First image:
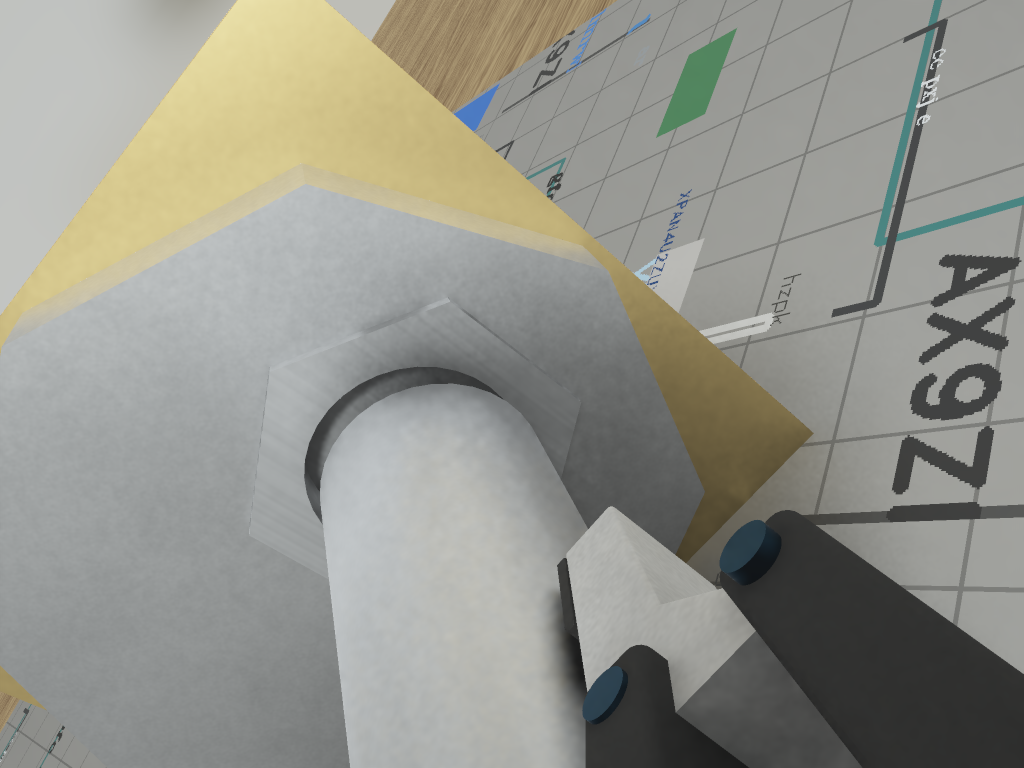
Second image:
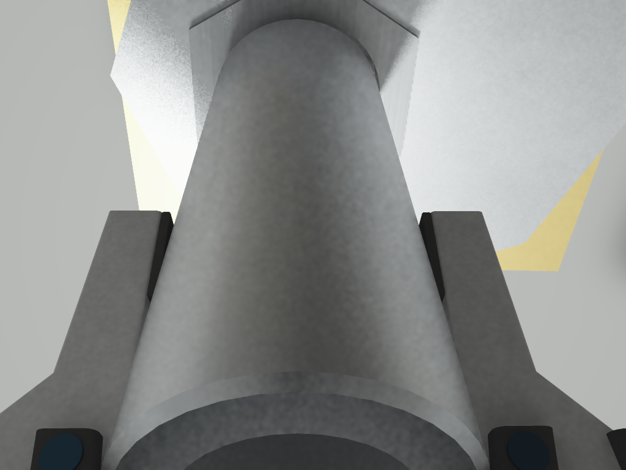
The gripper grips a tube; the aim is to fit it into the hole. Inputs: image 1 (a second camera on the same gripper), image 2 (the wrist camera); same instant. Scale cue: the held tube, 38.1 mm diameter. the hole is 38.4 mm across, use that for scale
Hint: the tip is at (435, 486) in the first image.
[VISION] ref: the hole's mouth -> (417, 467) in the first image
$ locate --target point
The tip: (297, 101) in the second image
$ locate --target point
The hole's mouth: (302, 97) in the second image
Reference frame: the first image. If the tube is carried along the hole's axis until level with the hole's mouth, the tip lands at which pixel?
(429, 467)
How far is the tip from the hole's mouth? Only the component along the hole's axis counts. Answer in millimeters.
6 mm
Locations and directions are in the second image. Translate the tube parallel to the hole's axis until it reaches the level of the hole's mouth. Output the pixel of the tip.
(297, 91)
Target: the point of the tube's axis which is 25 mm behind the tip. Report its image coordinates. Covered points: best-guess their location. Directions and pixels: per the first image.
(463, 575)
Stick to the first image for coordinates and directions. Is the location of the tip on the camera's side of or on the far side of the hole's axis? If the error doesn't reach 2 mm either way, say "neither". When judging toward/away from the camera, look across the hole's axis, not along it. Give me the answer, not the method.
neither
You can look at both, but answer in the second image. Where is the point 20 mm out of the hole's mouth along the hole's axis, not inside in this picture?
(302, 133)
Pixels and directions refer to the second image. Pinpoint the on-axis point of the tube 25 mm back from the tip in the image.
(296, 151)
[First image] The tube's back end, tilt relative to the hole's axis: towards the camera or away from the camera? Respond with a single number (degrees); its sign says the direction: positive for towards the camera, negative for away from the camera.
0
